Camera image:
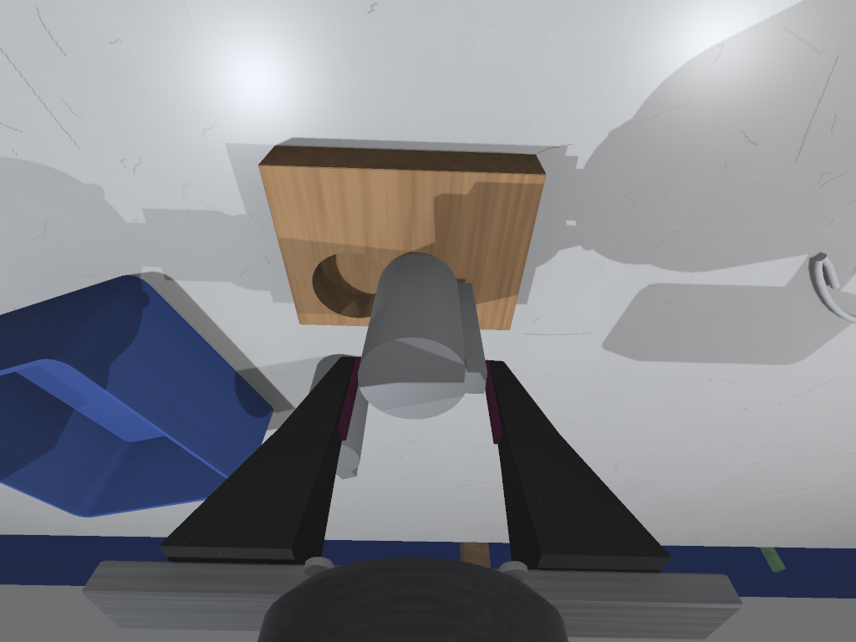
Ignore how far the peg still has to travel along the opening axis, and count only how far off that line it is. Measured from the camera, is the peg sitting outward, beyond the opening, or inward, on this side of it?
Inward

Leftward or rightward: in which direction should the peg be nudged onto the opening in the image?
Leftward

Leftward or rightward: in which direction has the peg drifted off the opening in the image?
Rightward

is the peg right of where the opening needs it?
yes

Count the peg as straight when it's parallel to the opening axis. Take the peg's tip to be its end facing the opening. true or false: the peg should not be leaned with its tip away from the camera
true

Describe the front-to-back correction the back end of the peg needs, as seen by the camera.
Leaning away from the camera

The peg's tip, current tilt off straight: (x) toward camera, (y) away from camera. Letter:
y
